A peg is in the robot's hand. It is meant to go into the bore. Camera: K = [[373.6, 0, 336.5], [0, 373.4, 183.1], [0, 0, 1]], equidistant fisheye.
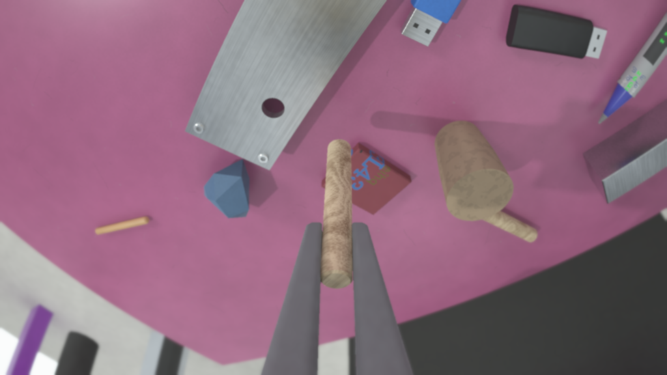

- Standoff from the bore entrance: 10.9 mm
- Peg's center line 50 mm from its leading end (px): (337, 249)
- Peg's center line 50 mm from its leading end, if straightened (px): (340, 248)
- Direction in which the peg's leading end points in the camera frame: [0.02, -0.67, 0.74]
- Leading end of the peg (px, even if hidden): (339, 147)
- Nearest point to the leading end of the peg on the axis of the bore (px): (269, 122)
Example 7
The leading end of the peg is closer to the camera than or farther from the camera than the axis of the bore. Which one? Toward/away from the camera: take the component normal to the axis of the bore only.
Farther
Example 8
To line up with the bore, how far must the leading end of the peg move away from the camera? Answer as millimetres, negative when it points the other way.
-7.9
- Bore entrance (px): (273, 108)
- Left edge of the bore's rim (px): (261, 106)
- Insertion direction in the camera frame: [0.00, -0.66, 0.75]
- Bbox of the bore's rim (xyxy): [261, 97, 284, 118]
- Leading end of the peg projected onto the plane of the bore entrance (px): (339, 132)
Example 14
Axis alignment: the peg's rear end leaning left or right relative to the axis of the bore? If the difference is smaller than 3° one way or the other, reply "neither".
neither
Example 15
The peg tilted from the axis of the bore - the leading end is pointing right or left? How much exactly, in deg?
Right, 1.0°
